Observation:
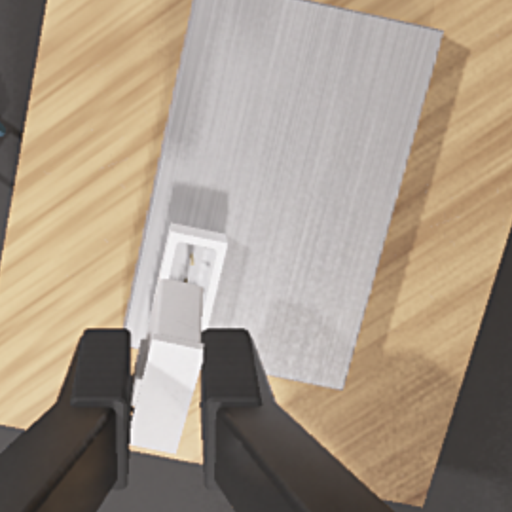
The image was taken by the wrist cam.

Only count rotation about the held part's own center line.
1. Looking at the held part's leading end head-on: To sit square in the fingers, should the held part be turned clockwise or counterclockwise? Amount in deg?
12° clockwise
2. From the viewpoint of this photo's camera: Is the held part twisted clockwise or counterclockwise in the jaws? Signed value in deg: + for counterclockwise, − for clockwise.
-12
